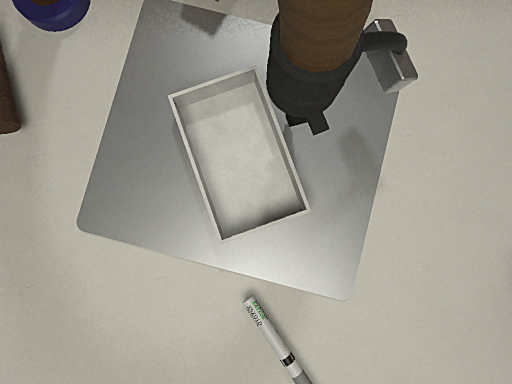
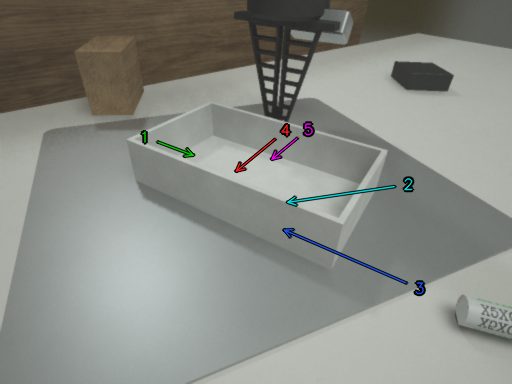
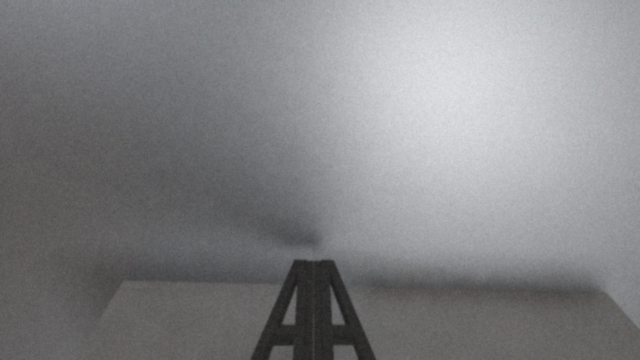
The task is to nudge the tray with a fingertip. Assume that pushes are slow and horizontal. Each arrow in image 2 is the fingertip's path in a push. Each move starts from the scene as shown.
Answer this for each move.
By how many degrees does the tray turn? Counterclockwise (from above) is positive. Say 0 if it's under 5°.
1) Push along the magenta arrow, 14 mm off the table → 0
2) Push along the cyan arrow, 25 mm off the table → -25
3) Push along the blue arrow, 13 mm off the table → -13
